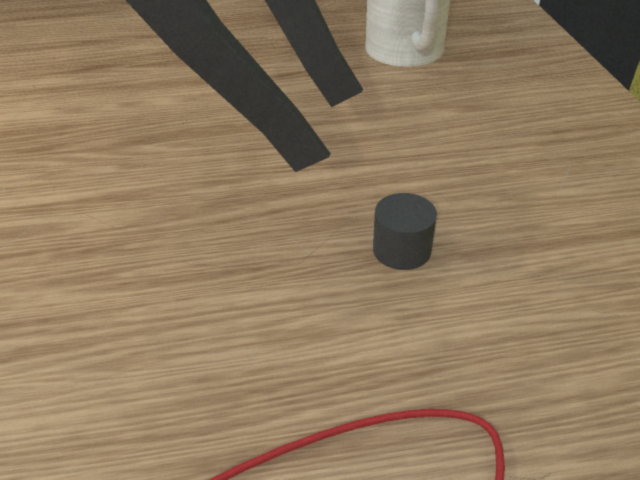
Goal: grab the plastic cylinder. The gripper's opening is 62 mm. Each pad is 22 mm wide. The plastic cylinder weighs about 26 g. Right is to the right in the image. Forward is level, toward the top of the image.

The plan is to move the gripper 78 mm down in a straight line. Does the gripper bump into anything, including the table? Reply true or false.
true
